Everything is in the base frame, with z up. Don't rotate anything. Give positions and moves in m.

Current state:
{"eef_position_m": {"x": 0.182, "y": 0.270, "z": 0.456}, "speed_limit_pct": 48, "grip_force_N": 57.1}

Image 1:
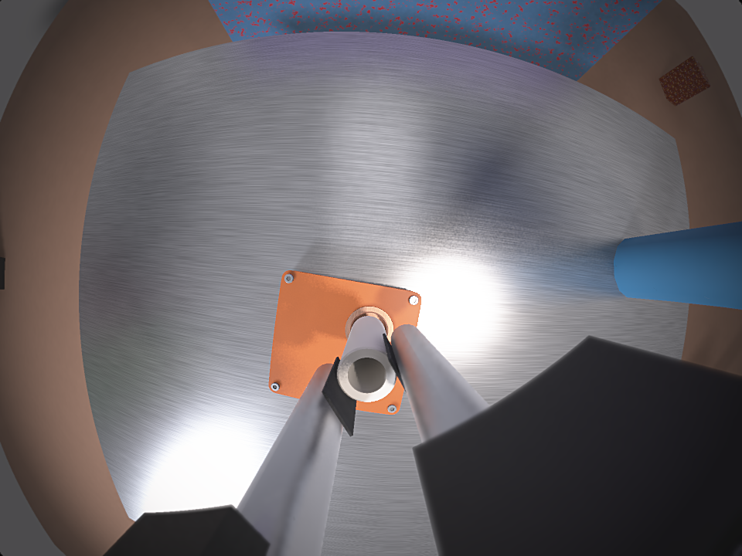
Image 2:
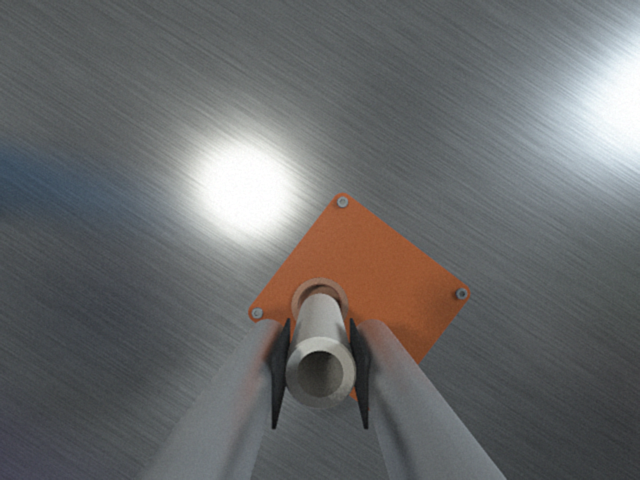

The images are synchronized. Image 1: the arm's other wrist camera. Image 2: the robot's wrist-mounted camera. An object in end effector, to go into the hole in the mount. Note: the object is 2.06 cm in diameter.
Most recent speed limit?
48%
